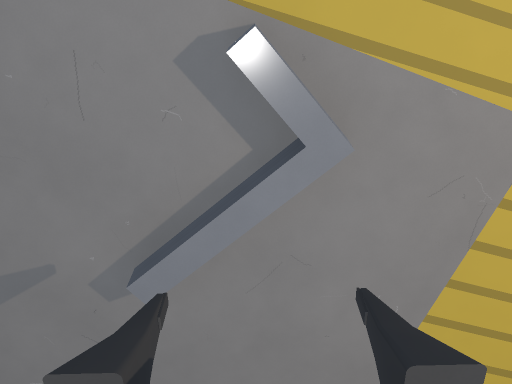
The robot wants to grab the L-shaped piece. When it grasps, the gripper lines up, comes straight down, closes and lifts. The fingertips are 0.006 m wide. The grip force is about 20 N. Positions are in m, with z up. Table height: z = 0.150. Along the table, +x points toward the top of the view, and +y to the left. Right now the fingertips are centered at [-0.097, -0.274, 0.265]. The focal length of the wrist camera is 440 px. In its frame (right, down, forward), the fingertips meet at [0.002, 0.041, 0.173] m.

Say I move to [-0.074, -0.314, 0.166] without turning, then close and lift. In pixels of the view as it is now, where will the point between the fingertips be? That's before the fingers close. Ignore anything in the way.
[328, 154]

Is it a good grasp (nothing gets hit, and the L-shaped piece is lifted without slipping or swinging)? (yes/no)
yes
